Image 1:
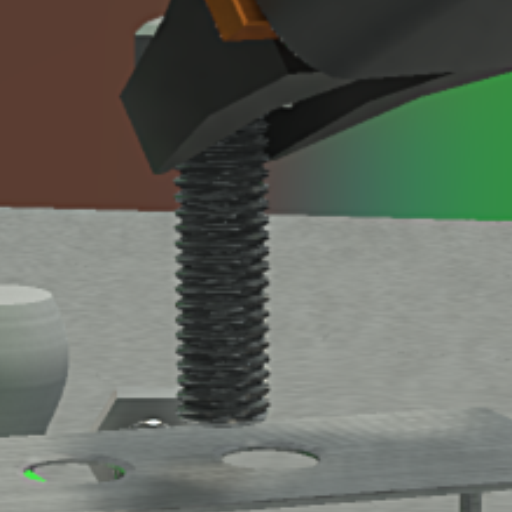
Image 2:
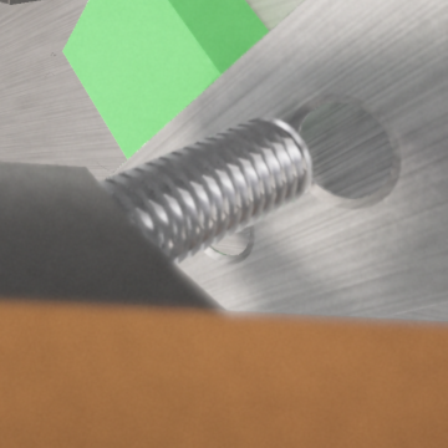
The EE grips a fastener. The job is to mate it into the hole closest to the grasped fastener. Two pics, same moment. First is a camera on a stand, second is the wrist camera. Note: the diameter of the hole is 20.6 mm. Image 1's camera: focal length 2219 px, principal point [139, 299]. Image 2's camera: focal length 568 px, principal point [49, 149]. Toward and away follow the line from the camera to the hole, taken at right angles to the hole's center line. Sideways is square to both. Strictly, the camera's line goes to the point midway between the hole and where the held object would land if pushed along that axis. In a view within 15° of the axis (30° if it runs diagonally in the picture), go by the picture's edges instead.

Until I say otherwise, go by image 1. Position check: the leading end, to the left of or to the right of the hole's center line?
Left
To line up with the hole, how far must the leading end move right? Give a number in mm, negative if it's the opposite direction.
+9.8
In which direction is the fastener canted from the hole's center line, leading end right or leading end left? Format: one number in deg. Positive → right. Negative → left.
+2
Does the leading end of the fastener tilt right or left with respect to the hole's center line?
Right
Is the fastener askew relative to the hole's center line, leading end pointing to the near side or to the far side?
Far side
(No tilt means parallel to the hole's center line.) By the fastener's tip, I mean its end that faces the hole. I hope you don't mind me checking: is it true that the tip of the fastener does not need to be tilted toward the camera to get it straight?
No
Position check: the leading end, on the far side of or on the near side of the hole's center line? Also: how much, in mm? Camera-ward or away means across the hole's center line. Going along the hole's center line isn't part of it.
1.3 mm to the far side
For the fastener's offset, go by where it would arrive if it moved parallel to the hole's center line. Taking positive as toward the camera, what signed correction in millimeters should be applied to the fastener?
+1.3 mm
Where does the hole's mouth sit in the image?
[270, 454]
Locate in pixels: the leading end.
[223, 416]
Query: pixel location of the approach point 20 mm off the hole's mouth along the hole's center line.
[272, 360]
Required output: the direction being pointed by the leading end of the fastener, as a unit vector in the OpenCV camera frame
[0.02, 0.98, 0.21]
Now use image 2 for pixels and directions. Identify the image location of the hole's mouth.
[338, 152]
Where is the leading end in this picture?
[274, 159]
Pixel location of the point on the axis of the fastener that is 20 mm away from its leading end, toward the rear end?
[207, 190]
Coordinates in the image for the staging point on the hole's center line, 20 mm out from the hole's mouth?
[276, 179]
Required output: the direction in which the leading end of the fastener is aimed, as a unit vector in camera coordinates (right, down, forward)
[0.84, -0.30, 0.46]
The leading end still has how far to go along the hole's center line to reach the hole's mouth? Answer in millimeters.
7.6 mm
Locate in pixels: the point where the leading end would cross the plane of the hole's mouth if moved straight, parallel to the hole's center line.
[296, 149]
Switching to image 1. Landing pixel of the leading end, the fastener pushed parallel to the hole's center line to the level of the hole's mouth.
[222, 451]
